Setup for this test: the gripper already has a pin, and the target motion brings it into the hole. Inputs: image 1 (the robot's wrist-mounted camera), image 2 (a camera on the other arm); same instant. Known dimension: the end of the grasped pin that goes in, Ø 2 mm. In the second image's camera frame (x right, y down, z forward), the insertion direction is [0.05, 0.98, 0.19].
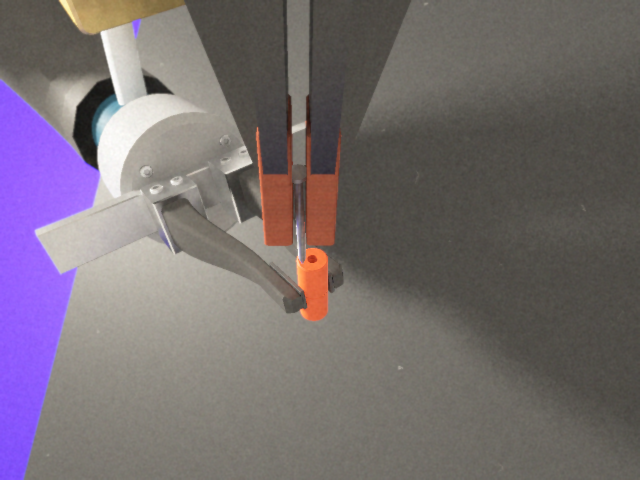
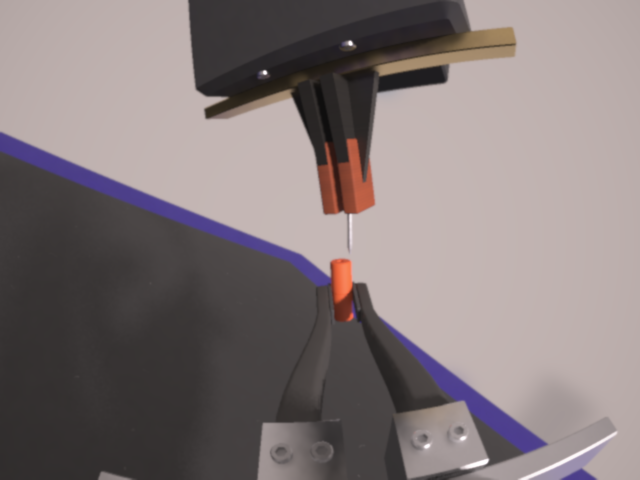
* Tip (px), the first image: (302, 263)
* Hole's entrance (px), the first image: (312, 259)
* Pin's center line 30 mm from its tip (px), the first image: (297, 180)
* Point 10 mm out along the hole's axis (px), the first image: (311, 233)
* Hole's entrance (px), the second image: (340, 260)
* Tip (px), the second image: (349, 254)
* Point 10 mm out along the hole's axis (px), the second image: (339, 235)
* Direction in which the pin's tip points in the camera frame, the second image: [0.01, 0.99, 0.11]
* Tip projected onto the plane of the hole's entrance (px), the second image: (350, 259)
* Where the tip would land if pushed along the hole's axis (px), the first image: (303, 269)

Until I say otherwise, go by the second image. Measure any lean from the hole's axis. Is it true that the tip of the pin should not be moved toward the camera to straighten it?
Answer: Yes

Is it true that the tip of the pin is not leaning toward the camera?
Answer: No

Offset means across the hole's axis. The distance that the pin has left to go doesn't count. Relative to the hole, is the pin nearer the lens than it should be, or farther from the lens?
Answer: Farther

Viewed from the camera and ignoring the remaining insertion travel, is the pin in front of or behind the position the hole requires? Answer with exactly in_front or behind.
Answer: behind
